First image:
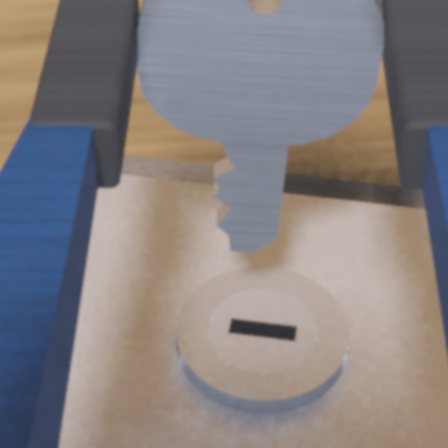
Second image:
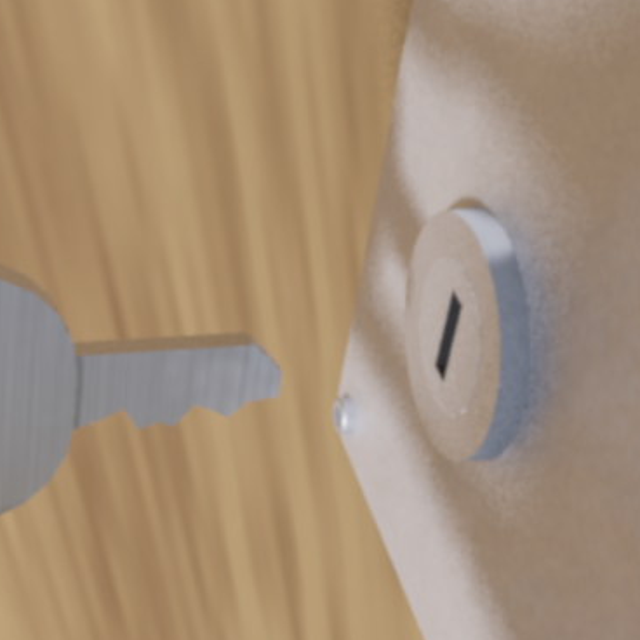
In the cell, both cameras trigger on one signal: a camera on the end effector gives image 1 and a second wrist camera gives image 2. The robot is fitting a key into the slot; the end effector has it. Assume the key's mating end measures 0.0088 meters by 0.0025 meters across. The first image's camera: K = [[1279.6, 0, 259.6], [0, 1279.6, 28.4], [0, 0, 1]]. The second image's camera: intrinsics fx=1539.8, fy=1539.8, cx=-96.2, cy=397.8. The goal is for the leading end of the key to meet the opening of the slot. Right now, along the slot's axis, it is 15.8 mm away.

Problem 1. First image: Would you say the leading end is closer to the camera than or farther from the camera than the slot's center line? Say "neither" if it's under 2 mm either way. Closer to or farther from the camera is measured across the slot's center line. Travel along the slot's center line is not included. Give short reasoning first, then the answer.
The first image: leading end at (240, 244), slot at (262, 329)
The second image: leading end at (276, 377), slot at (448, 336)
Let g be the gap along the axis, d the offset away from the first image's camera, and s the offset to the right in the first image
s ≈ -3.4 mm
In the first image it looks 10.4 mm out along the axis: 0.66 g + 0.75 d + 0.01 s = 10.4
In the second image it looks 15.4 mm out along the axis: 0.94 g + 0.3 d - 0.19 s = 15.4
Solving: g = 15.7 mm, d = 0.1 mm
=> neither

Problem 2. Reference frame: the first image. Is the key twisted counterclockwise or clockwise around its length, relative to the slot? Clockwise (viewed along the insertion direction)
Counterclockwise

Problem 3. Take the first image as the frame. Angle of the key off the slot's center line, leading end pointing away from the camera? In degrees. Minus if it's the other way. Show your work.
Leading end at (240, 244)
30 mm back along its center line: (257, 67)
If it were straight, that would be at (247, 56)
The difference has a component of 9.3 px closer to the camera
At about 5.3 px/mm, that's 9.3 / 5.3 = 1.8 mm
Its rear end leans asin(1.8 / 30) = 3° that way, so its leading end points farther from the camera
=> 3

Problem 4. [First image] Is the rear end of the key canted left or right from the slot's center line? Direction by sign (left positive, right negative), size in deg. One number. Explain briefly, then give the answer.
Leading end at (240, 244)
30 mm back along its center line: (257, 67)
If it were straight, that would be at (247, 56)
The difference has a component of 10.8 px right
At about 8.8 px/mm, that's 10.8 / 8.8 = 1.2 mm
Its rear end leans asin(1.2 / 30) = 2° that way, so its leading end points left
=> -2
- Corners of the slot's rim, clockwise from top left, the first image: (231, 318), (297, 326), (295, 341), (228, 333)
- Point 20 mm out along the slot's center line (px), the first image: (268, 222)
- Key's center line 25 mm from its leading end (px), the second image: (13, 393)
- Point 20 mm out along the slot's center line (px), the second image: (234, 350)
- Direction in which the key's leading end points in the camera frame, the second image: [0.99, -0.06, 0.09]
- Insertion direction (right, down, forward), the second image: [1.00, -0.06, 0.02]
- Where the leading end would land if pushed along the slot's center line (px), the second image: (442, 366)
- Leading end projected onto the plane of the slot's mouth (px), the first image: (237, 328)

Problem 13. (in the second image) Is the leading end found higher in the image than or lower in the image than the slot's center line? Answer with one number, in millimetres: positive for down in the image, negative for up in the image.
2.8

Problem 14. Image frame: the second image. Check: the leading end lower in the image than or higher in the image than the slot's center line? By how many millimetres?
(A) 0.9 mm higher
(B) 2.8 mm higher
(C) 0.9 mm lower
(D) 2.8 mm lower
D
